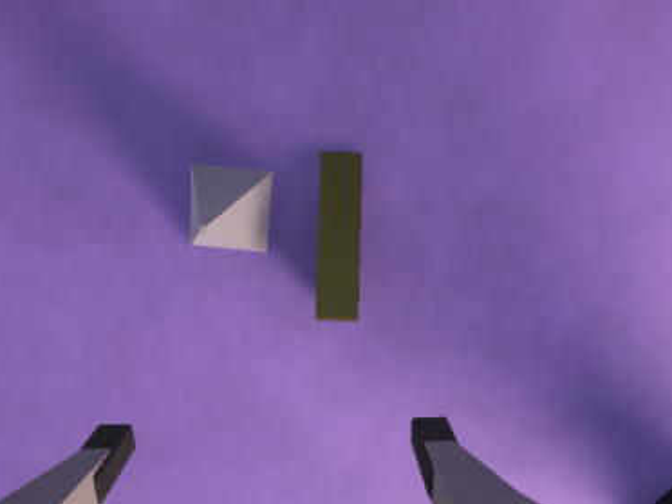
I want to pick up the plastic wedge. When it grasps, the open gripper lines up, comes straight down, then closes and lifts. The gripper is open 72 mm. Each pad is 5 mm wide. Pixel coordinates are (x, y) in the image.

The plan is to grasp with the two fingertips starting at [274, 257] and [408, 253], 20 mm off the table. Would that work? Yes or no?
Yes
